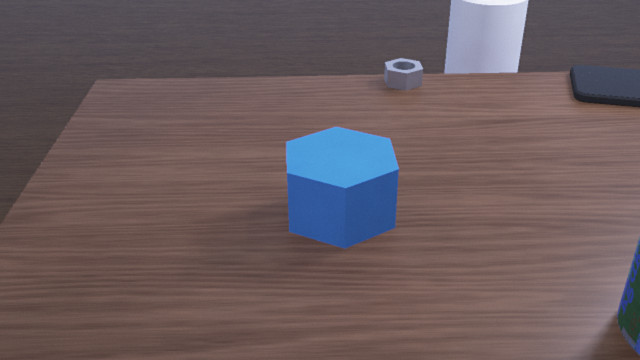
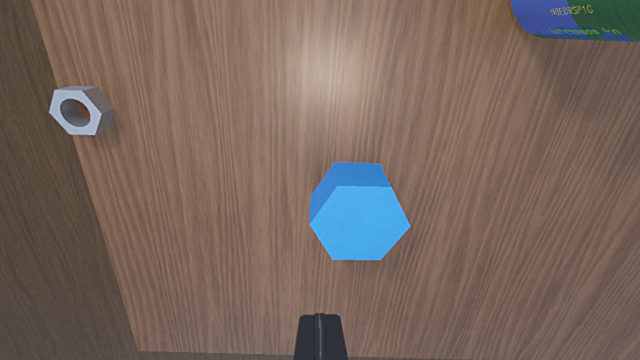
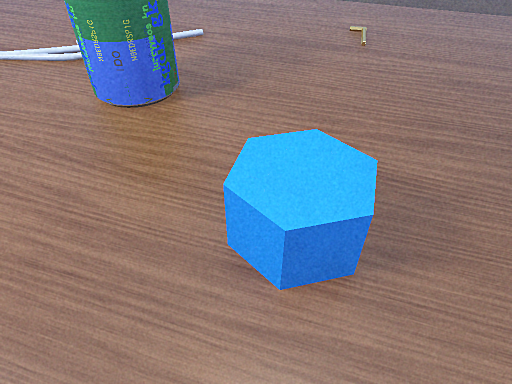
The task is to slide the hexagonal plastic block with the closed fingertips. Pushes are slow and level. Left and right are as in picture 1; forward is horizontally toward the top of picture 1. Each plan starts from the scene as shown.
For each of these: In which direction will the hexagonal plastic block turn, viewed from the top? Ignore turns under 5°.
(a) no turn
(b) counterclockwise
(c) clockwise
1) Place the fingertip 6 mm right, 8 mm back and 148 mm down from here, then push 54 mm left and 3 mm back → b
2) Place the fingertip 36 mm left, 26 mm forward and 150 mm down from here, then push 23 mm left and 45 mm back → b
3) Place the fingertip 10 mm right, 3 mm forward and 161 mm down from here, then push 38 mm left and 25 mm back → a
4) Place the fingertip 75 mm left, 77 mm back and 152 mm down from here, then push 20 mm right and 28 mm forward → a
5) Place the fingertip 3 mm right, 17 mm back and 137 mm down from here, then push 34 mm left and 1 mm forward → b
